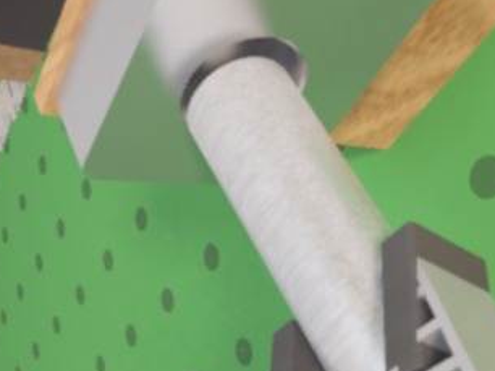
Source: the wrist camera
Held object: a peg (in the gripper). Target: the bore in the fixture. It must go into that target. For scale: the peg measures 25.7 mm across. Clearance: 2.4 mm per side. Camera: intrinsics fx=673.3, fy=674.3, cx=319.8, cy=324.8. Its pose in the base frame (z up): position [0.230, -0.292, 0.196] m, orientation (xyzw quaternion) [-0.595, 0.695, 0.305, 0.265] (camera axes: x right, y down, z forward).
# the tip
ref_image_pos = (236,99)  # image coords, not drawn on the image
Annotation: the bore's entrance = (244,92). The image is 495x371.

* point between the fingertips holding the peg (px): (370,300)
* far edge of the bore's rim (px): (262,127)
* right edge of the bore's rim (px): (302,62)
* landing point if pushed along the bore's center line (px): (231,90)
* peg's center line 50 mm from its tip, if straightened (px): (328,280)
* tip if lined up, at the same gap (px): (249,101)

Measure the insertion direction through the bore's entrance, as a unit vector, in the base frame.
[0.91, 0.42, 0.00]

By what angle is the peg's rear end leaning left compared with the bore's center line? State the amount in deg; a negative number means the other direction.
-4

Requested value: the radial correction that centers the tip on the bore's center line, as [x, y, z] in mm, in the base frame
[0.0, 0.1, -3.8]

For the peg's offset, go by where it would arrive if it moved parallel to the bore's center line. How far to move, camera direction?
3 mm away from the camera.

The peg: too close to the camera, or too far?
Too close

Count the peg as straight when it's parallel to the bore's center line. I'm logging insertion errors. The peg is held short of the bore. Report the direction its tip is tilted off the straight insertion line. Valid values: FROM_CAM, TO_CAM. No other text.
FROM_CAM

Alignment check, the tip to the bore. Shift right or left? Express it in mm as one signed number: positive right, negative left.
2

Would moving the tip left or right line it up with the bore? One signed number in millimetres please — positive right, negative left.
2

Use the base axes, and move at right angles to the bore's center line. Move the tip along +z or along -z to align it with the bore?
-z
